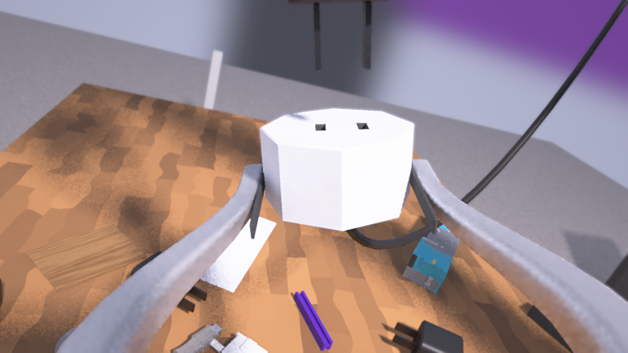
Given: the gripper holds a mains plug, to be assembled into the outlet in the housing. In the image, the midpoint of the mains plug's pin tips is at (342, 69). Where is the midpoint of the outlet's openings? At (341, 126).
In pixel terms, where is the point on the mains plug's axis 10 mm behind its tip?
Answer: (341, 29)
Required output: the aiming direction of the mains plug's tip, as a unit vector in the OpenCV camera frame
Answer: [0.03, 0.93, 0.37]
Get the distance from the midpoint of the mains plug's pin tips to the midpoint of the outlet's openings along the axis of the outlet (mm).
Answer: 18
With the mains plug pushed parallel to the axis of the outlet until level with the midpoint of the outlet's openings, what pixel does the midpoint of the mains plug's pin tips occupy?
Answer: (342, 136)
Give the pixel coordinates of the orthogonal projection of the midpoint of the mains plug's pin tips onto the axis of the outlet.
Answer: (341, 64)
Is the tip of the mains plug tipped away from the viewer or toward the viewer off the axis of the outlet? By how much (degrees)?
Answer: 0°
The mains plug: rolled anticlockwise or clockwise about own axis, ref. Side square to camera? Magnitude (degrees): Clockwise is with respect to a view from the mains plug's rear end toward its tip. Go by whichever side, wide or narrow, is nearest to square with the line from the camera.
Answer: 4° anticlockwise
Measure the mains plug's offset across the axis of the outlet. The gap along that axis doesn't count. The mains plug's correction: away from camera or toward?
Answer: Away from the camera.
